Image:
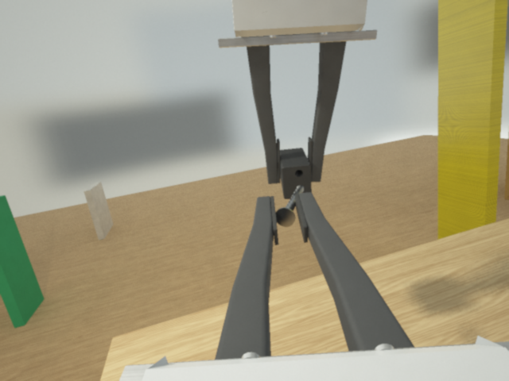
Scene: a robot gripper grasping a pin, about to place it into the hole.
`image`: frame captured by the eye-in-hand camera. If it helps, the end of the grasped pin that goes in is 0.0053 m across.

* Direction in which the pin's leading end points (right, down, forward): [0.31, -0.30, 0.90]
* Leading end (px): (302, 185)
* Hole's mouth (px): (299, 173)
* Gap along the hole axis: 16.3 mm

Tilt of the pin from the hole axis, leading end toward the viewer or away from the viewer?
Away

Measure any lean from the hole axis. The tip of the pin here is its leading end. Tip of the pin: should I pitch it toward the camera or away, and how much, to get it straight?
Toward, 12°

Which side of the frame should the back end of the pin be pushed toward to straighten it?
Right

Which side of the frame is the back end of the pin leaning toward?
Left

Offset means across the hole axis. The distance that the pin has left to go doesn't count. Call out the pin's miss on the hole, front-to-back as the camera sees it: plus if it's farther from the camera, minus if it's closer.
+3.2 mm
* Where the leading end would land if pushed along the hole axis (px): (299, 177)
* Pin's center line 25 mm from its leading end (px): (296, 196)
